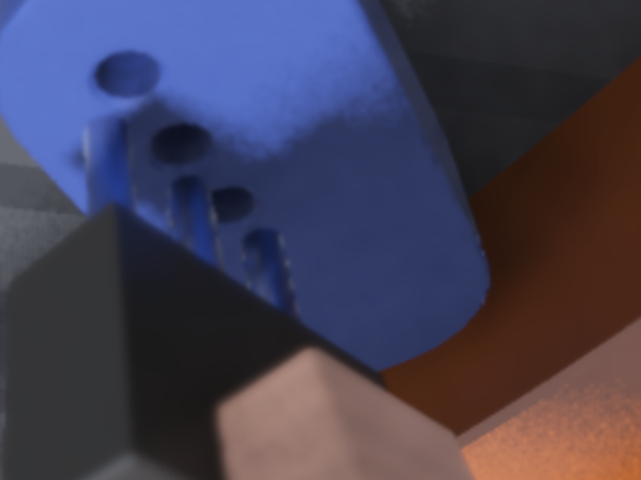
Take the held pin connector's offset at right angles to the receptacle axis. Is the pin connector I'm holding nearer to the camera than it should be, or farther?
It's farther than it should be.
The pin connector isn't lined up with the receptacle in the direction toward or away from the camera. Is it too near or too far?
Too far
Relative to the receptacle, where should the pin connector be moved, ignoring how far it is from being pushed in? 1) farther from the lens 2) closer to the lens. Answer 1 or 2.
2
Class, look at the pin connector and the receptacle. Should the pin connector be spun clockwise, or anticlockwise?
clockwise
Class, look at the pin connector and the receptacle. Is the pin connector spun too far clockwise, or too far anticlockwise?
anticlockwise
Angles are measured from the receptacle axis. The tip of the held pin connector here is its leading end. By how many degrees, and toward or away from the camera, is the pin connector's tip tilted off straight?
8 degrees, away from the camera.
